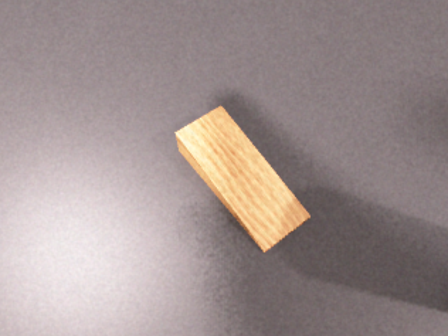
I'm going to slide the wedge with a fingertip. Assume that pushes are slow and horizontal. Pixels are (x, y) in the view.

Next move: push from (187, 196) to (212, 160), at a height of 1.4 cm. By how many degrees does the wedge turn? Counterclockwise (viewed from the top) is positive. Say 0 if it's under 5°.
-14
